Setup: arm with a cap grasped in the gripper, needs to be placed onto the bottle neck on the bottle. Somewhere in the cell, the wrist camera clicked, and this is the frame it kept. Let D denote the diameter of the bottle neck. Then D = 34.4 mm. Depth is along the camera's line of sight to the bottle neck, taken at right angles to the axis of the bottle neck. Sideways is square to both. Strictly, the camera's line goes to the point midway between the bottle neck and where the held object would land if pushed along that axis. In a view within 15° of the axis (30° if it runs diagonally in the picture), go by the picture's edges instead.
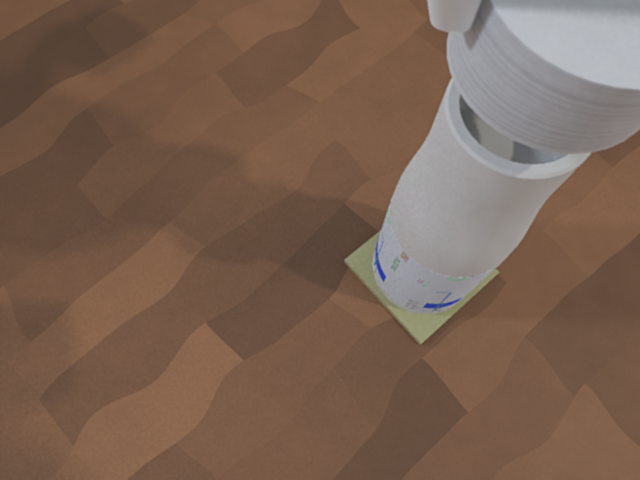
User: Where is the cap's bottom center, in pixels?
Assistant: (551, 60)

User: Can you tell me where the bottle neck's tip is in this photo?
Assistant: (522, 108)

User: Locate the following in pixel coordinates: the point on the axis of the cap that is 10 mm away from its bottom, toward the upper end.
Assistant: (581, 19)

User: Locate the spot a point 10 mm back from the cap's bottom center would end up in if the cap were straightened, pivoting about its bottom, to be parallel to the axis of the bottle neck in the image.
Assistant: (578, 17)

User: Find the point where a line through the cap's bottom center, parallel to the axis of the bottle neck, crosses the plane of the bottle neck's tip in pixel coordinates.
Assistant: (512, 121)

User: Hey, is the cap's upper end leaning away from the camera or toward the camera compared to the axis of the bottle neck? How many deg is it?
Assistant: toward, 1°

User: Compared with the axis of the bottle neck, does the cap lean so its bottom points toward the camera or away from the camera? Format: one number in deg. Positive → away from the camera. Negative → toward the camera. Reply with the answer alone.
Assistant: +1

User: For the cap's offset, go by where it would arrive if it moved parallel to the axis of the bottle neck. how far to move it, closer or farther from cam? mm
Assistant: farther, 4 mm

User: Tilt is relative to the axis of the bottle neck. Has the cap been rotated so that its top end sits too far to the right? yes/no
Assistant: yes
